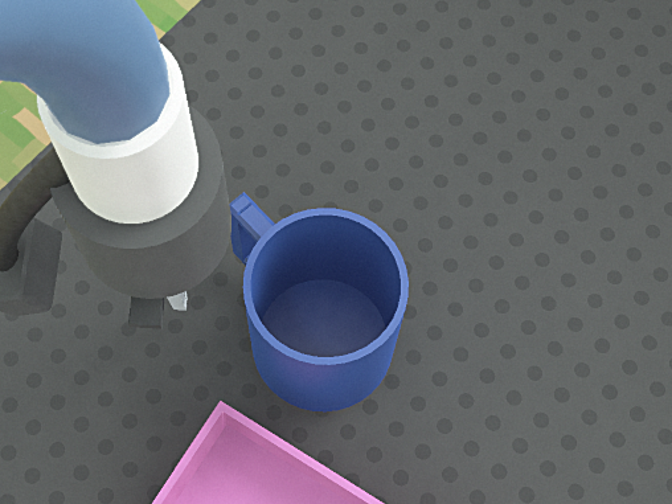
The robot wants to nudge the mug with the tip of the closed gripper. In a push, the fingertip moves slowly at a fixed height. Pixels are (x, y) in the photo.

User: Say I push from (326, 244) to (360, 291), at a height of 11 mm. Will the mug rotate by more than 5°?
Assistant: Yes.

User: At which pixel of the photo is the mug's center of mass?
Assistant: (315, 310)
